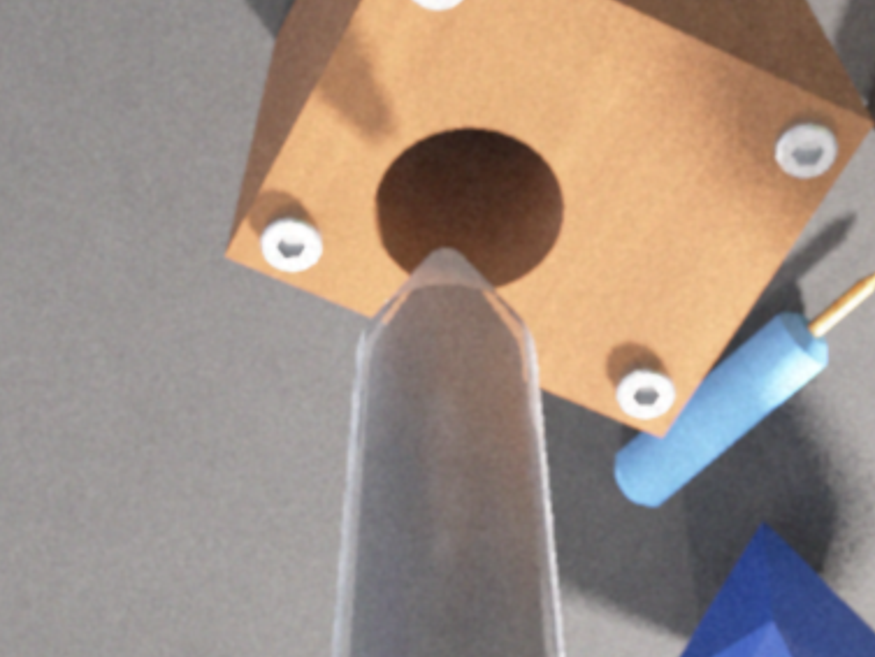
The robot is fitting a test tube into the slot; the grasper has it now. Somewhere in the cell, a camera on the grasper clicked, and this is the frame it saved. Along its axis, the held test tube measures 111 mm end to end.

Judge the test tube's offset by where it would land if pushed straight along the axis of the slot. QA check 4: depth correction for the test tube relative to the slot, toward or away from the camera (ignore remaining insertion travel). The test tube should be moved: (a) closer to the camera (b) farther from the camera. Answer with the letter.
a

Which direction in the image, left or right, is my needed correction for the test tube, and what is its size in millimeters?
Right, 2.6 mm

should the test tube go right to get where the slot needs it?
yes
